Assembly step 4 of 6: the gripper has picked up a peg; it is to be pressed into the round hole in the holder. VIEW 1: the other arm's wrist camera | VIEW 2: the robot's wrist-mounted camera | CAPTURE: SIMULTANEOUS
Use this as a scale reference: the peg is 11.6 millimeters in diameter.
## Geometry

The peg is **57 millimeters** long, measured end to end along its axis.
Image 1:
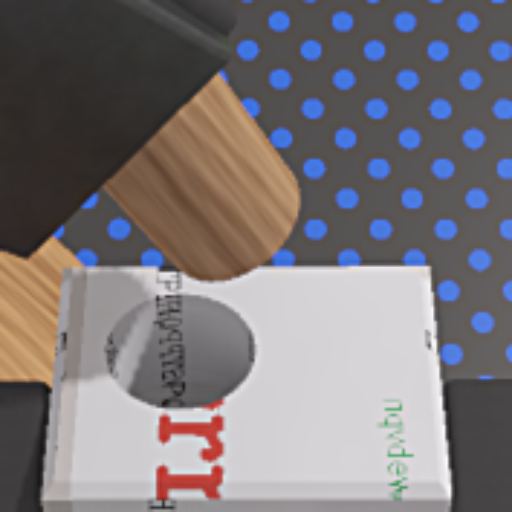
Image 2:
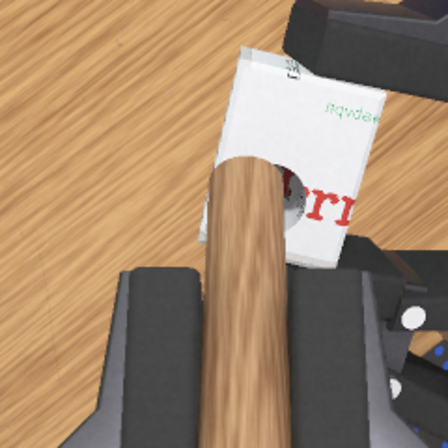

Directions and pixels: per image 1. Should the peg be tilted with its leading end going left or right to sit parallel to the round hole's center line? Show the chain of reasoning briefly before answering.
Leading end at [235, 223]
10 mm back along its center line: [174, 147]
If it were straight, that would be at [234, 124]
The difference has a component of 61.4 px left
At about 13.74 px/mm, that's 61.4 / 13.74 = 4.5 mm
Its rear end leans asin(4.5 / 10) = 27° that way, so its leading end points right
Answer: left
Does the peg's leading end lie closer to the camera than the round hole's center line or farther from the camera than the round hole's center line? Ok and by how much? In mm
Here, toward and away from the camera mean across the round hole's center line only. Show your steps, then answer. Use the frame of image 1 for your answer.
Image 1: leading end at [235, 223], round hole at [180, 350]
Image 2: leading end at [245, 181], round hole at [269, 199]
Let g be the gap along the axis, d the offset away from image 1's camera, and s the offset to the right in image 1
s ≈ 4.8 mm
In image 1 it looks 9.6 mm out along the axis: 0.64 g + 0.77 d - 0.02 s = 9.6
In image 2 it looks -3.5 mm across the axis (right is positive): -0.97 d + 0.25 s = -3.5
Solving: g = 9.3 mm, d = 4.8 mm
Answer: 4.8 mm farther
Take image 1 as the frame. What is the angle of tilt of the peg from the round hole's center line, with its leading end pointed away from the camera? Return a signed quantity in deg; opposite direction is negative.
6
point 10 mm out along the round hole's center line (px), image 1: [175, 265]
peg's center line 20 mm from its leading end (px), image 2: [245, 277]
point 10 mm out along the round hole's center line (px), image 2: [270, 217]
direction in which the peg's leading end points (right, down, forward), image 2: [0.01, -0.76, 0.65]
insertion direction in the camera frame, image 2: [0.02, -0.38, 0.92]
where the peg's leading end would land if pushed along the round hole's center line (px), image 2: [246, 166]
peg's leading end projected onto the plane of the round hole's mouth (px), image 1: [236, 303]
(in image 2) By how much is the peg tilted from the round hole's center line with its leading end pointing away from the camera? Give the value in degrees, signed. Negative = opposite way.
-27
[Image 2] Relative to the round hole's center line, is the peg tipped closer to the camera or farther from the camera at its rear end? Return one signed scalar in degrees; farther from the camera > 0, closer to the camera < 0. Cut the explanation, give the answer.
27
